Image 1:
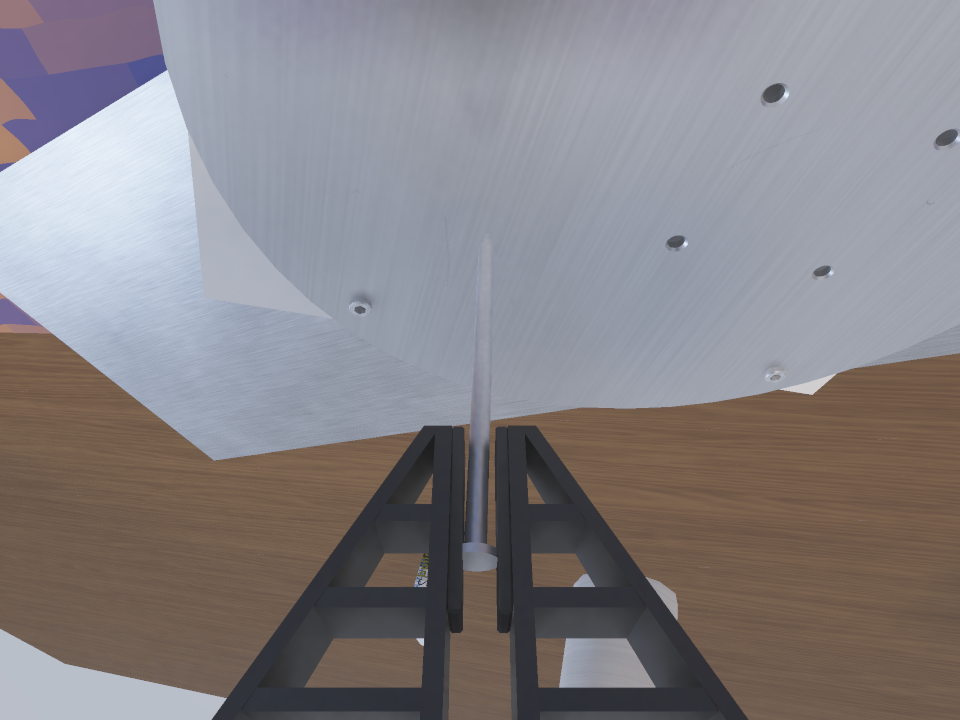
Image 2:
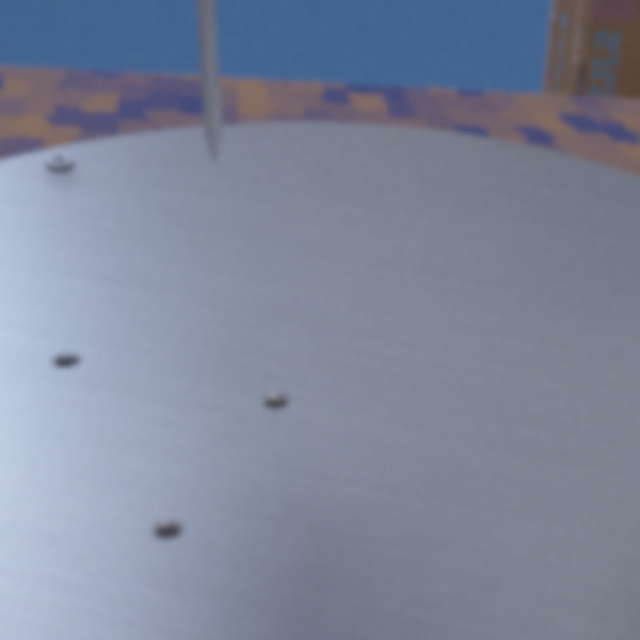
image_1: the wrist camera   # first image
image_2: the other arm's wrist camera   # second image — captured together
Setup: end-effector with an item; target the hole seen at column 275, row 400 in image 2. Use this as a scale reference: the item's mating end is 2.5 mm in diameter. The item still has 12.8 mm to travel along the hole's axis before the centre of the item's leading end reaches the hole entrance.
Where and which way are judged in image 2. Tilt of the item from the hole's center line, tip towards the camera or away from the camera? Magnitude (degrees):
1.5° towards
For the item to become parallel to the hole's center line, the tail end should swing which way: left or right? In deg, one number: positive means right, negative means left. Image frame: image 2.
-1.7
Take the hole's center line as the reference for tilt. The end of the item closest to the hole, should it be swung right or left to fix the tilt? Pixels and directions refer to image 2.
It should be swung right.
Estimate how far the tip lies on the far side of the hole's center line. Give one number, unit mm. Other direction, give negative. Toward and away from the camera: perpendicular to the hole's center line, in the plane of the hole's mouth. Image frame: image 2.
44.4
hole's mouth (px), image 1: [774, 95]
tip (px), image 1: [487, 233]
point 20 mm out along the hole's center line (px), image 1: [814, 183]
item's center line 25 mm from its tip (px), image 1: [482, 361]
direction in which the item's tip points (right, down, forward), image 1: [0.03, -0.79, 0.62]
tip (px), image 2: [215, 162]
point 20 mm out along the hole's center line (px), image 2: [265, 254]
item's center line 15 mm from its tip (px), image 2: [209, 53]
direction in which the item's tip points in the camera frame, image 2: [-0.01, 0.76, 0.65]
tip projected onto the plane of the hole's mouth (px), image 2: [222, 246]
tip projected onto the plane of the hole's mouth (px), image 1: [486, 179]
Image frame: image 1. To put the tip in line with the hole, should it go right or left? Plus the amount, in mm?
44.7 mm right
